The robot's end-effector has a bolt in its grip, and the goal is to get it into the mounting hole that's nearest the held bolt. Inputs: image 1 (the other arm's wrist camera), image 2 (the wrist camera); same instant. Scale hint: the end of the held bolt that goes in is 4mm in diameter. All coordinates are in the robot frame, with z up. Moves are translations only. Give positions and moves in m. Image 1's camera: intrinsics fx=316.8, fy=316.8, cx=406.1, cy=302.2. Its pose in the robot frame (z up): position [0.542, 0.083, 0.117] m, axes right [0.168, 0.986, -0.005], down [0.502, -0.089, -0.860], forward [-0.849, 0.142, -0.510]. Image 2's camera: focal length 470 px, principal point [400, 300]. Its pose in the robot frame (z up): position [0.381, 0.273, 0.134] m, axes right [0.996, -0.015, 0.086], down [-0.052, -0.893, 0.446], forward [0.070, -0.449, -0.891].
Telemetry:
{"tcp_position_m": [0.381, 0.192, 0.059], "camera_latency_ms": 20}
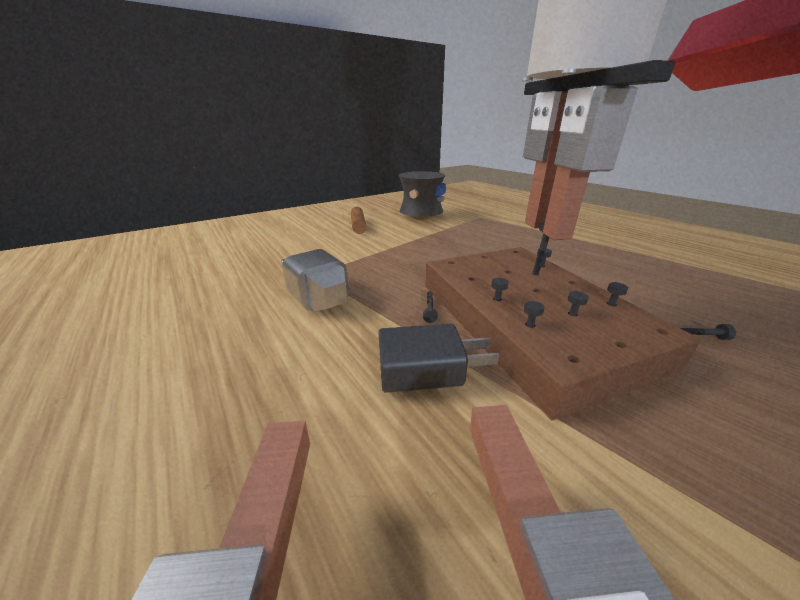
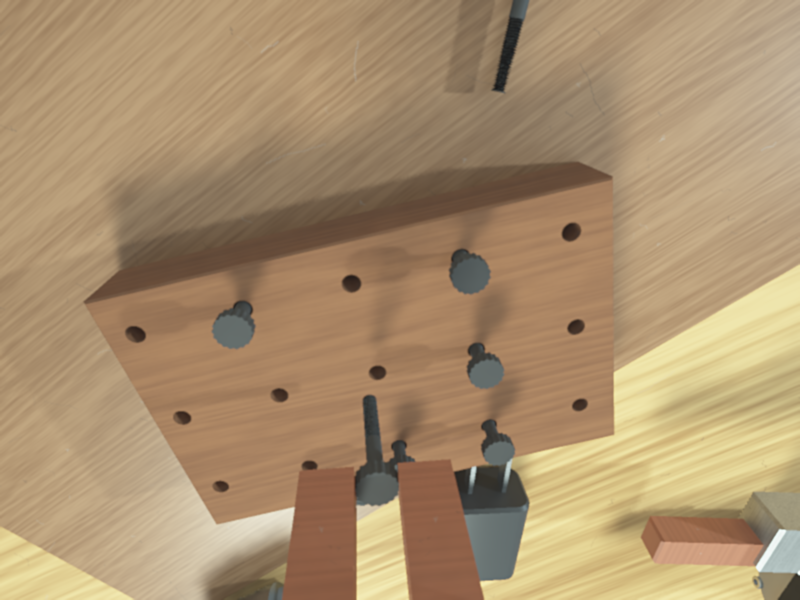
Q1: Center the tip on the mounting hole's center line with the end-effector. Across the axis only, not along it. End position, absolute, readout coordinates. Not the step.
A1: [0.384, 0.194, 0.059]
